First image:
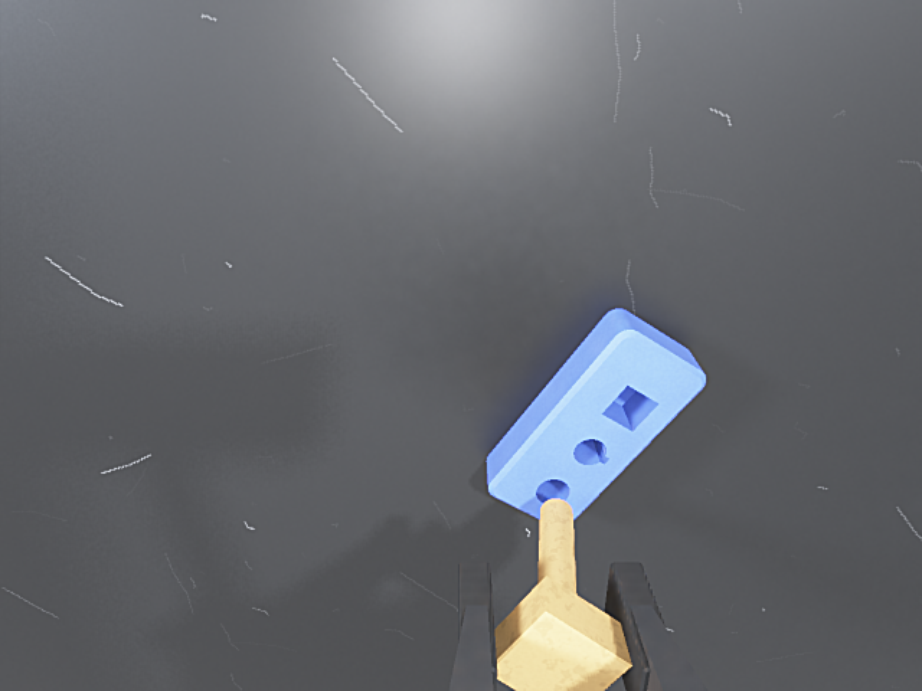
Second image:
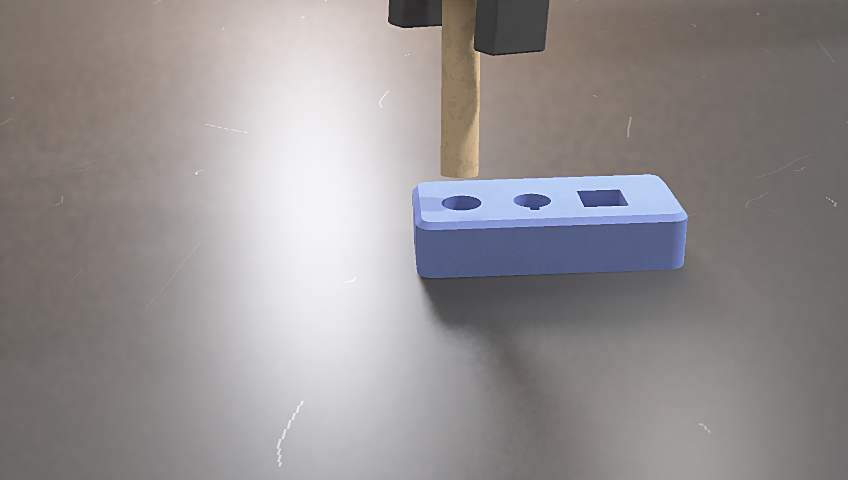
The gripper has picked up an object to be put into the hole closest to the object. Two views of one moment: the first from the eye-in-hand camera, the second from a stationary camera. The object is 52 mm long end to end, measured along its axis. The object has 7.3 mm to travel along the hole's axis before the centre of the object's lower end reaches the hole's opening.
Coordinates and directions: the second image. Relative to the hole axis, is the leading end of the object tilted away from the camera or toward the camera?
Toward
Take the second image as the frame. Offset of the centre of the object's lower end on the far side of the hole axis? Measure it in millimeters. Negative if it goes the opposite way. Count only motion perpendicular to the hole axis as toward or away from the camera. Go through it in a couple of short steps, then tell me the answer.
The second image: leading end at (459, 174), hole at (461, 202)
The first image: leading end at (556, 512), hole at (552, 492)
Let g be the gap along the axis, d the offset away from the second image's camera, and s the offset to the right in the second image
s ≈ -0.5 mm
In the second image it looks 6.6 mm out along the axis: 0.93 g + 0.37 d = 6.6
In the first image it looks 5.4 mm out along the axis: 0.67 g - 0.56 d - 0.48 s = 5.4
Solving: g = 7.3 mm, d = -0.5 mm
So: -0.5
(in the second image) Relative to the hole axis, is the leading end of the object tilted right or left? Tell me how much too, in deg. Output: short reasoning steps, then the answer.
Leading end at (459, 174)
30 mm back along its center line: (460, 45)
If it were straight, that would be at (458, 48)
The difference has a component of 2.3 px right
At about 4.42 px/mm, that's 2.3 / 4.42 = 0.5 mm
Its tail end leans asin(0.5 / 30) = 1° that way, so its leading end points left
So: Left, 1°
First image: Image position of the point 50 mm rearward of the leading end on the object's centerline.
(557, 661)
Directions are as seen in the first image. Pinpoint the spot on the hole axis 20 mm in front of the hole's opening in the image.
(563, 545)
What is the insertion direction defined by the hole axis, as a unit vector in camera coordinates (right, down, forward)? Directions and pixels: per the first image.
[0.00, -0.48, 0.88]
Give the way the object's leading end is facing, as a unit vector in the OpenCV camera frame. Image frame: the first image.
[0.14, -0.36, 0.92]
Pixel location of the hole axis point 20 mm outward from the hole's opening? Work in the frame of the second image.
(461, 122)
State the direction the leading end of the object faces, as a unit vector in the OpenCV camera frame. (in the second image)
[-0.01, 0.98, 0.22]
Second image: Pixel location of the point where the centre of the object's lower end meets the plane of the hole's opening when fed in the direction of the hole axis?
(459, 203)
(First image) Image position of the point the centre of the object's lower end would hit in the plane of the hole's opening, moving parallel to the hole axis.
(552, 494)
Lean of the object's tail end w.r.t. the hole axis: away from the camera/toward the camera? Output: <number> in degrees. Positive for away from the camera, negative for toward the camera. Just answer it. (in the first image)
-9
